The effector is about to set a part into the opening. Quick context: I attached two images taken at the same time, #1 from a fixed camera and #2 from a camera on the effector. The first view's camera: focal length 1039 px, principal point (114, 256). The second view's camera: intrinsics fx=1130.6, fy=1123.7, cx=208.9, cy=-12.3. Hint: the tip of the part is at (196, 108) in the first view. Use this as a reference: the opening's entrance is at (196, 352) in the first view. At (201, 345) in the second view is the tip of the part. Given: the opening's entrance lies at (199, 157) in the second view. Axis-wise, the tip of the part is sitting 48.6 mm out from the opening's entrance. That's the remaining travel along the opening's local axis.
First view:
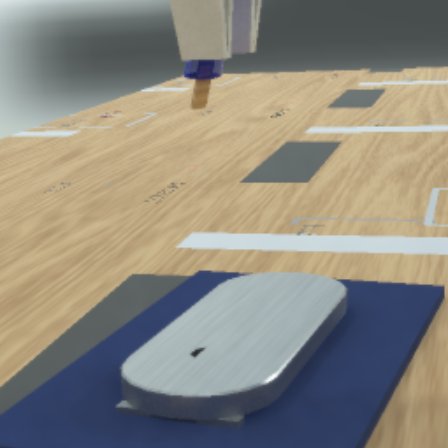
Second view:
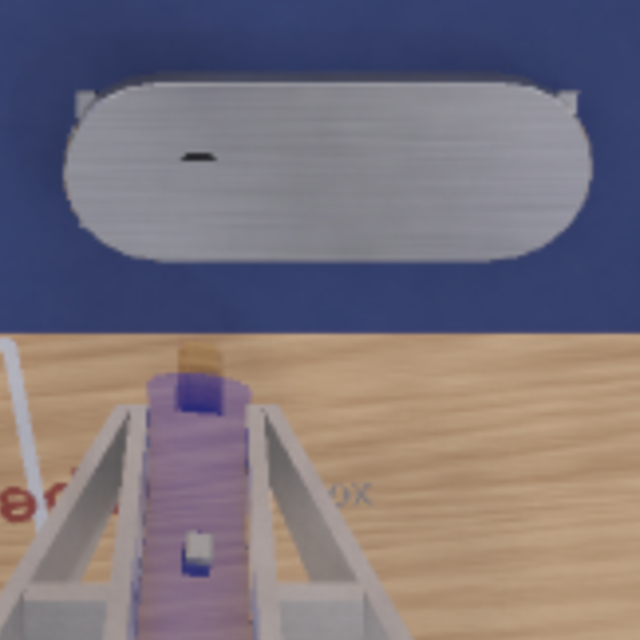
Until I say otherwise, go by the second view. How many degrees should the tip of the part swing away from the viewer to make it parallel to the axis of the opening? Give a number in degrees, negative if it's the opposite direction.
14

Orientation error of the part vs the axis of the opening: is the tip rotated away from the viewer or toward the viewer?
Toward

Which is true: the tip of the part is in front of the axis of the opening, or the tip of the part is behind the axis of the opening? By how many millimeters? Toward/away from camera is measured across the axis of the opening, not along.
Behind, 2 mm

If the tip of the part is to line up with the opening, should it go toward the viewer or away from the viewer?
Toward

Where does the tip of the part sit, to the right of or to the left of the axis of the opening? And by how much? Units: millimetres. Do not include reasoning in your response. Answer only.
Right, 1 mm

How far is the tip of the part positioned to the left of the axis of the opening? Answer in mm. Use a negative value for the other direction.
-1

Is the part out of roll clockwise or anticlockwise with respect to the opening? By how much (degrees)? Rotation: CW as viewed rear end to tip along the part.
Can't tell exactly from this view: somewhere between 12 deg clockwise and 16 deg anticlockwise. A closer look or another angle would help.
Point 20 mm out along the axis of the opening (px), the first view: (192, 255)
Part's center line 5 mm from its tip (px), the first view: (201, 82)
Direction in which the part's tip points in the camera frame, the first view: [-0.15, 0.92, 0.35]
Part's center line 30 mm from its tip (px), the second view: (194, 589)
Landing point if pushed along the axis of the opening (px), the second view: (203, 167)
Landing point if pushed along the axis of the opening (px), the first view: (206, 351)
